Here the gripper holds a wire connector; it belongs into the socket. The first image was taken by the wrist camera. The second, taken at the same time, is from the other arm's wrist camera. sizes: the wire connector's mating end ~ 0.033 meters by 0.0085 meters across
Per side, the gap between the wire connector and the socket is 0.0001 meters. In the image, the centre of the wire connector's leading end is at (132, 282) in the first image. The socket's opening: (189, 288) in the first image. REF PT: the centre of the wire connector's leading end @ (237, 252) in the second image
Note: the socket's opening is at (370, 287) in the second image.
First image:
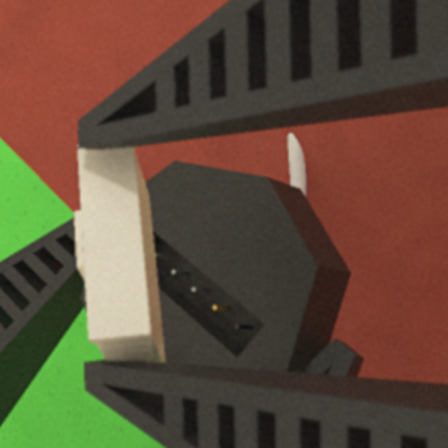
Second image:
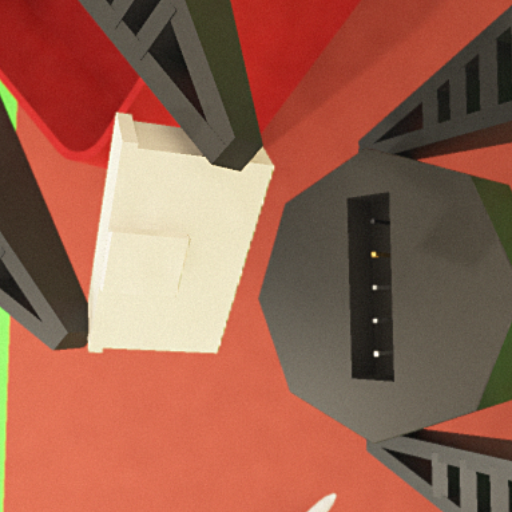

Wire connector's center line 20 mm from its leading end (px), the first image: (112, 234)
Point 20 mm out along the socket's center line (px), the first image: (136, 281)
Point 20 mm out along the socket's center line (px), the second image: (301, 288)
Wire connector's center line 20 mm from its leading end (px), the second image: (105, 240)
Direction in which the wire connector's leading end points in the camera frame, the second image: [0.96, 0.07, 0.27]
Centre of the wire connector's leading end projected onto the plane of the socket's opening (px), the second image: (354, 257)
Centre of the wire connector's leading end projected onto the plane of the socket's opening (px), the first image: (219, 293)
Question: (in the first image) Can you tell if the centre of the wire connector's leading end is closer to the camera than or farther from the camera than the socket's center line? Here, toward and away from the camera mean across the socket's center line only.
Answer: Closer
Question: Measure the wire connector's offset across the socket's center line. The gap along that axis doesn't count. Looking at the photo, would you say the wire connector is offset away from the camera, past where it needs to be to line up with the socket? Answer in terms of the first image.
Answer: No
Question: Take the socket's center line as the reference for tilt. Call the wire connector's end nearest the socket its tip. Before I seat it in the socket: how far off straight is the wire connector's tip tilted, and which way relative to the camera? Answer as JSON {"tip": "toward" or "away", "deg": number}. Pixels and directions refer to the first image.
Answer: {"tip": "away", "deg": 20}
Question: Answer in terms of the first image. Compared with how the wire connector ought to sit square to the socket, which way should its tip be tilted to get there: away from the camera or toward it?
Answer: Toward it
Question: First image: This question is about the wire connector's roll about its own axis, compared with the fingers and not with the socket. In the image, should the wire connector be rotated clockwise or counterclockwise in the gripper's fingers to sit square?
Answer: clockwise
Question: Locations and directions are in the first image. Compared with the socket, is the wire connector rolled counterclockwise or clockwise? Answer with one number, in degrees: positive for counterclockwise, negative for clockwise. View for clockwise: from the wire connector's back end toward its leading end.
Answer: -39
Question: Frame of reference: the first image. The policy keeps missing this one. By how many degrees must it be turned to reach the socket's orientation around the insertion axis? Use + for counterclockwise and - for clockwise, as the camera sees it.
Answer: 39°
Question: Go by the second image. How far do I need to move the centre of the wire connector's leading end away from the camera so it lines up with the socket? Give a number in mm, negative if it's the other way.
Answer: -4
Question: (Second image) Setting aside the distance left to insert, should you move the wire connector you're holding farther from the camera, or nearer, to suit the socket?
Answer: Nearer
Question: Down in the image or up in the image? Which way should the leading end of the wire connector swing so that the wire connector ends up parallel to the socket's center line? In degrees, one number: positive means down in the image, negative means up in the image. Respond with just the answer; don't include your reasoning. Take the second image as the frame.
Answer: -3
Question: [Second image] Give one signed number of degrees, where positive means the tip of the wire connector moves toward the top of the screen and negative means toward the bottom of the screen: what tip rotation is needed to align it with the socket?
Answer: 3
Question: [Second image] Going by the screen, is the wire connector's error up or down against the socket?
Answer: The error is up on the screen.
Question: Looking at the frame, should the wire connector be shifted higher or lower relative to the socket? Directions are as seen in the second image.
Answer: Lower
